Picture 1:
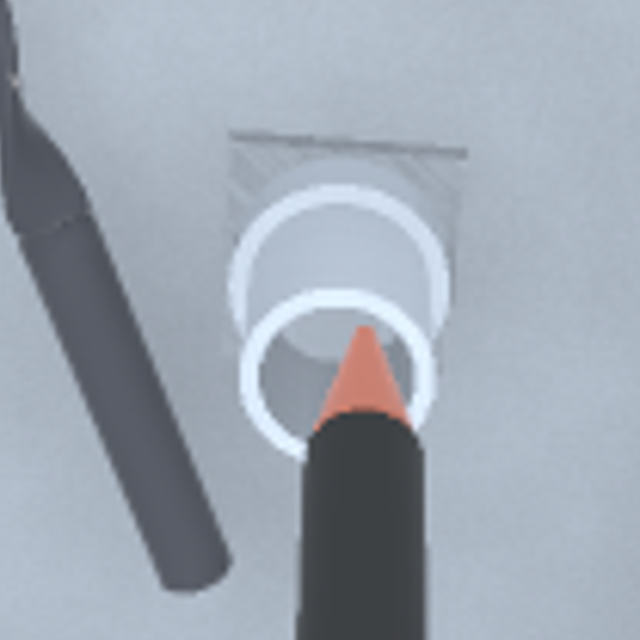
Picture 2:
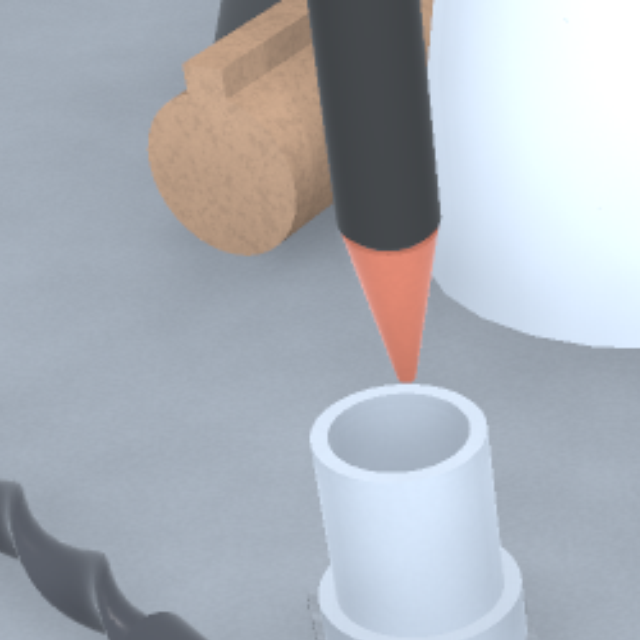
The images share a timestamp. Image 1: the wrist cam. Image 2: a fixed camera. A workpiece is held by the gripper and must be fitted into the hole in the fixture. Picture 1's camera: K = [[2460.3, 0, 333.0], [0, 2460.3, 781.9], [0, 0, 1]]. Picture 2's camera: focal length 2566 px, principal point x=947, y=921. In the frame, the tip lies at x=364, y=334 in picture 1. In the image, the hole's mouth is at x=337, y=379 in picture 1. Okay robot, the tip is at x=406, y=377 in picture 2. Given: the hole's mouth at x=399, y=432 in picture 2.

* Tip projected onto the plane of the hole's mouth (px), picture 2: x=409, y=398
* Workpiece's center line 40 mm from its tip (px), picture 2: x=370, y=58
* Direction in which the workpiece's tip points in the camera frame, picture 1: [0.01, -0.67, 0.74]
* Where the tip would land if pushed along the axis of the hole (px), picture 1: x=364, y=322
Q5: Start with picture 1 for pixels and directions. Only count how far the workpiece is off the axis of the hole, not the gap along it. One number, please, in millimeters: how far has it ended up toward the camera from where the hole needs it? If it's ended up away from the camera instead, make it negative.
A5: +6 mm
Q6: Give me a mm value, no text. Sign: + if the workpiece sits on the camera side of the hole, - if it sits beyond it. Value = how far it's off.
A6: 6
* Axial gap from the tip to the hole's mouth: 3 mm
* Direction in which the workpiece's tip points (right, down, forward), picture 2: [-0.07, 0.63, 0.77]
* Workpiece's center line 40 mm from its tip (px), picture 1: x=362, y=588
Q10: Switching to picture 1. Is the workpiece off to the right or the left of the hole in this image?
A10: The right
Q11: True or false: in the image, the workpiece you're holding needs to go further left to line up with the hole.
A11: True
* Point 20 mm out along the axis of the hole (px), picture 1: x=335, y=475
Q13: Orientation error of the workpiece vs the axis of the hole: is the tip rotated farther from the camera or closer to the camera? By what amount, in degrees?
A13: Closer, 7 degrees
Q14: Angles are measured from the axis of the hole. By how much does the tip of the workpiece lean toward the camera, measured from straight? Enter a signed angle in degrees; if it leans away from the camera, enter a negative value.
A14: 7°
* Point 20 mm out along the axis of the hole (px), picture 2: x=376, y=271
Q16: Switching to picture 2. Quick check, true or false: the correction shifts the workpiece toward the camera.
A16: True
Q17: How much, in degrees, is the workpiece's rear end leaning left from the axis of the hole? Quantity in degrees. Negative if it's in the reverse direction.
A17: -1
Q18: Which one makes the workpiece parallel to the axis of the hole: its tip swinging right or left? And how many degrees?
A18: Right, 1 degree
